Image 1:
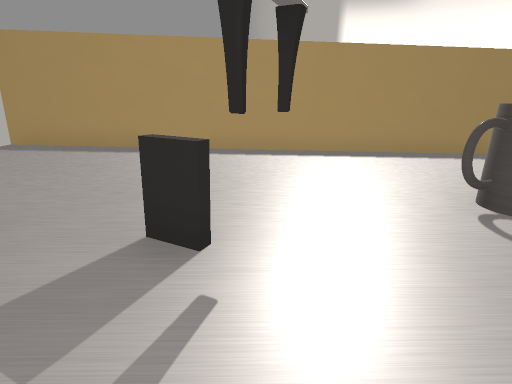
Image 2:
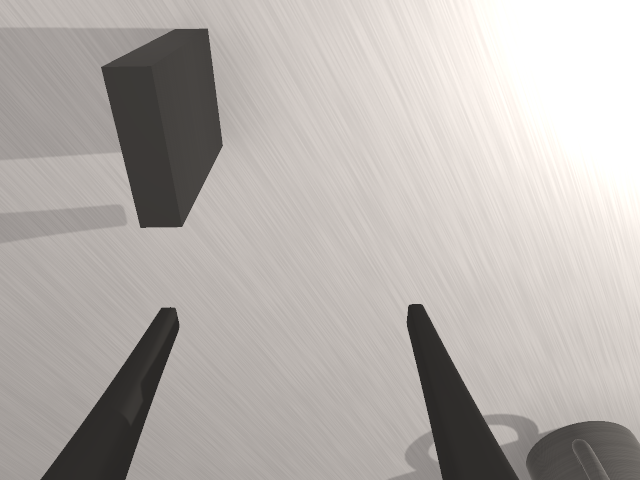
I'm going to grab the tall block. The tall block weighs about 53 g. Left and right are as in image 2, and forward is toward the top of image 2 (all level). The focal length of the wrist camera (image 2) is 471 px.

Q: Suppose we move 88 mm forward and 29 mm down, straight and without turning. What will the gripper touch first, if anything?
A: The tall block
